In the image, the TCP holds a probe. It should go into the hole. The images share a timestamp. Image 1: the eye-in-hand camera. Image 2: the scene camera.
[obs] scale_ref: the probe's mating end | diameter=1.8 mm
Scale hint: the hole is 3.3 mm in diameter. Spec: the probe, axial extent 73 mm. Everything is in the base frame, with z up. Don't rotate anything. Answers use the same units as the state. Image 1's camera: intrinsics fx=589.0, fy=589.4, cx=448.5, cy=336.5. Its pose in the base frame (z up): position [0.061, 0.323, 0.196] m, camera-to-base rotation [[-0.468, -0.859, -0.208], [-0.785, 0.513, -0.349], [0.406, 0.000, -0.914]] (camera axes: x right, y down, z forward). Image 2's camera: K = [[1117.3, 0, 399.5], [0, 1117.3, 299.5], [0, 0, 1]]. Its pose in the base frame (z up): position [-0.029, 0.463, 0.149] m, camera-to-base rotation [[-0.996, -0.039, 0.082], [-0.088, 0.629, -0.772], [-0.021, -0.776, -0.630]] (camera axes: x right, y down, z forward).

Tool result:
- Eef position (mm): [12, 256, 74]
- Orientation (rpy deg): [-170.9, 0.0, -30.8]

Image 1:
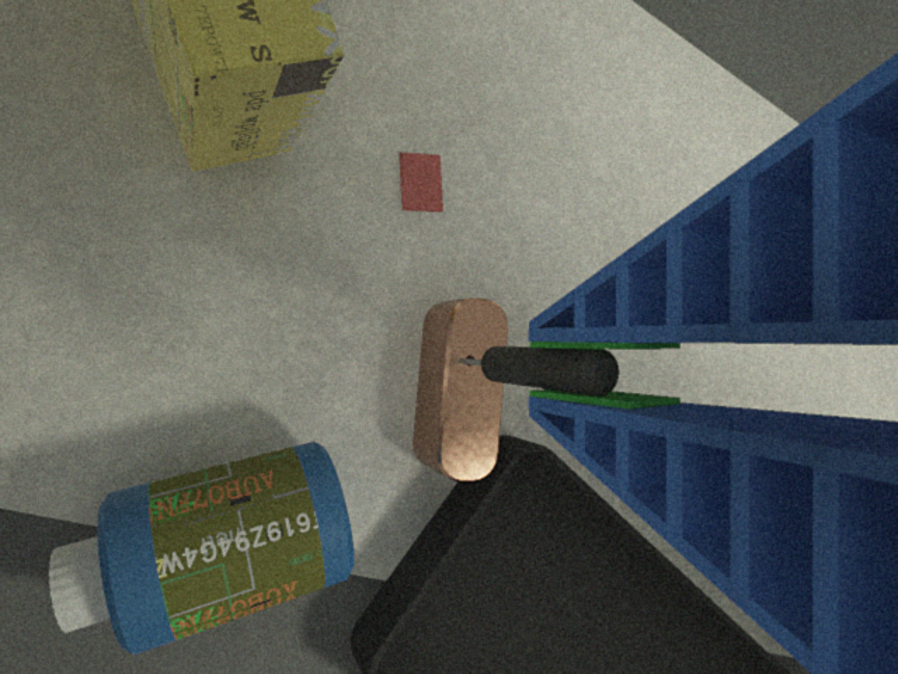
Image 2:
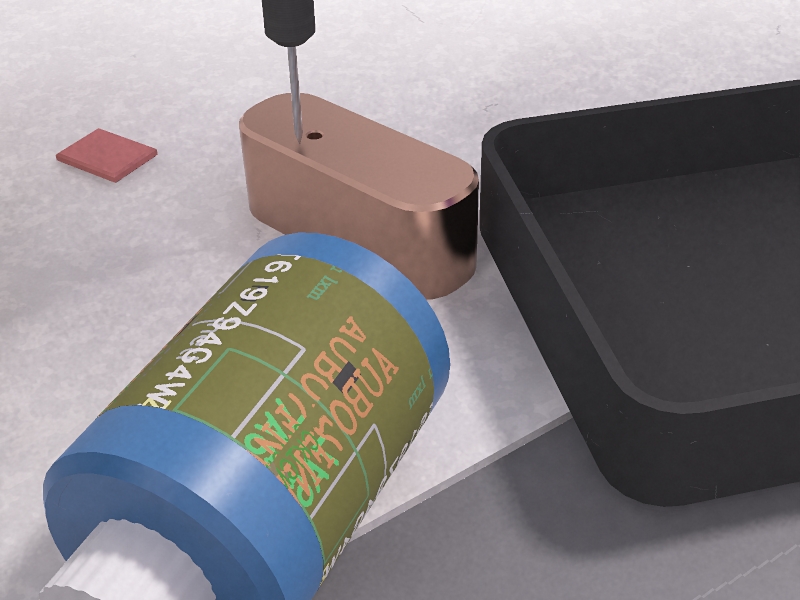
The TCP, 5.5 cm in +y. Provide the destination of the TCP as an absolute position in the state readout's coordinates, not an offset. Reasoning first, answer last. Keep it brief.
Now at [12, 256, 74]
Move by [0, 55, 0]
x: 12 + 0 = 12
y: 256 + 55 = 311
z: 74 + 0 = 74
Final answer: [12, 311, 74]
